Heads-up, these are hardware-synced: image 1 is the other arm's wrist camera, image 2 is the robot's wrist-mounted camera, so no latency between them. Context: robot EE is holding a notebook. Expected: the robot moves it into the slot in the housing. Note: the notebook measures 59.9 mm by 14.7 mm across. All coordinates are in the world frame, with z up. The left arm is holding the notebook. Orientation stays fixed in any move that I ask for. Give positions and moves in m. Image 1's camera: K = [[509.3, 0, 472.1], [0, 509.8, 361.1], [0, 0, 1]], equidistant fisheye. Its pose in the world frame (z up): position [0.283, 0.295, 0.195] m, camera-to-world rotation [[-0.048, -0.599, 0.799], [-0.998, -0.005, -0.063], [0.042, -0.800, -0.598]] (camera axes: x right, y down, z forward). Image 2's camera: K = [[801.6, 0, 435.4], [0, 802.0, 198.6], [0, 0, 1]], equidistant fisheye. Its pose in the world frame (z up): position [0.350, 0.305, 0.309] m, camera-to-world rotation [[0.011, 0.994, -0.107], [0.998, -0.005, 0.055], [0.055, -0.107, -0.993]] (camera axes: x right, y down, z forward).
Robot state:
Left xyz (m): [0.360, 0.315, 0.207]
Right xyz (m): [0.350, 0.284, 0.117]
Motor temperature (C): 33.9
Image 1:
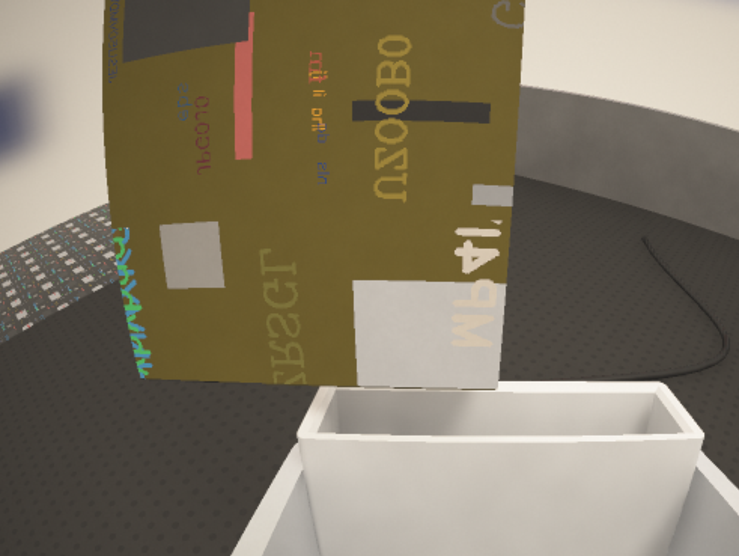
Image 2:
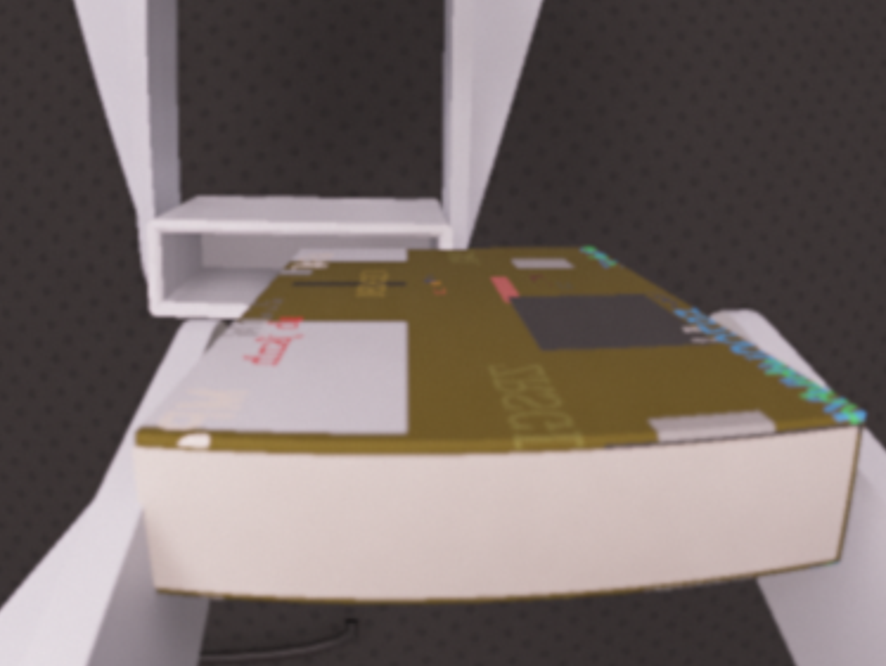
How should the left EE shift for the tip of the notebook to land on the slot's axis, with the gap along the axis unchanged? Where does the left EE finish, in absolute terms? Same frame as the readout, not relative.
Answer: [0.359, 0.283, 0.207]
